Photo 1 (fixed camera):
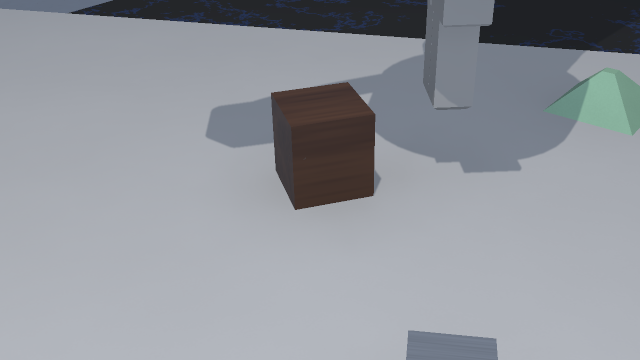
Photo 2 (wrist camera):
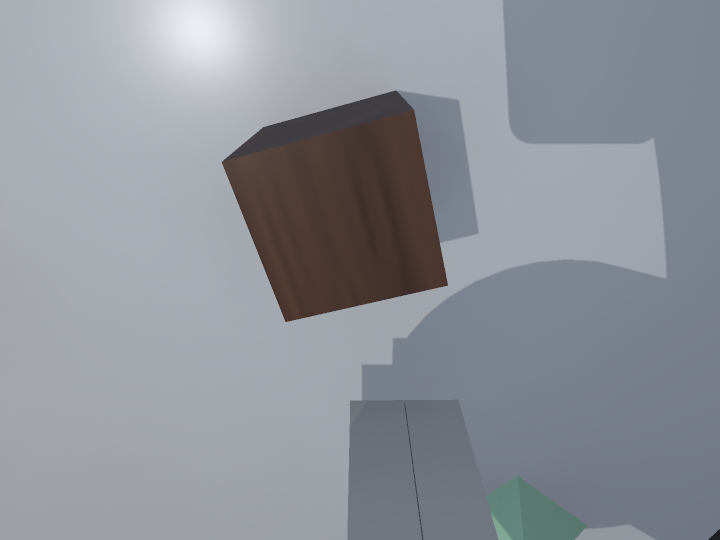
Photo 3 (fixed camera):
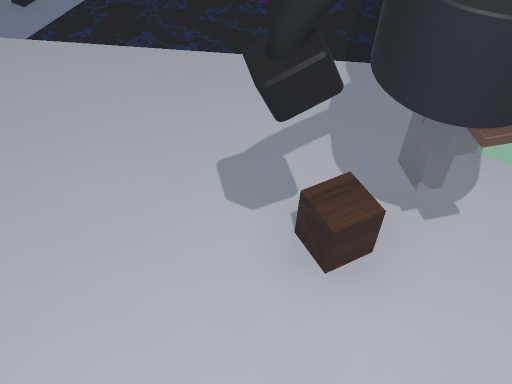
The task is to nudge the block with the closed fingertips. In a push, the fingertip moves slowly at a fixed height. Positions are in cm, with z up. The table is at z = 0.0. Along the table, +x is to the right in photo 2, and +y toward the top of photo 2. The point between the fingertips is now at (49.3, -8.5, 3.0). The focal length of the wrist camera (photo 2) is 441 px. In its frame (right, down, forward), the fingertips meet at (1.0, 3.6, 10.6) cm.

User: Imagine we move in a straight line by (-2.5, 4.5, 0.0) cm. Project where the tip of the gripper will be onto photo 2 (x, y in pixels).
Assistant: (281, 244)

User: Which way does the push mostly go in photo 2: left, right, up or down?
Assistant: up

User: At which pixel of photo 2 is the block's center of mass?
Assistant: (345, 197)

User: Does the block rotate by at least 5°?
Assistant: Yes.

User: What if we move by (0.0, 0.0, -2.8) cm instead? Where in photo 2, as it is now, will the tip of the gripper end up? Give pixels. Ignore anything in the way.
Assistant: (394, 346)

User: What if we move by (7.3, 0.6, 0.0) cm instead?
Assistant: (717, 396)

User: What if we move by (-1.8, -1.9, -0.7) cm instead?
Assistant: (329, 451)

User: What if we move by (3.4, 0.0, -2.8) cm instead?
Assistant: (509, 347)

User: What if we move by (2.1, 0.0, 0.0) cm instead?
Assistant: (488, 417)
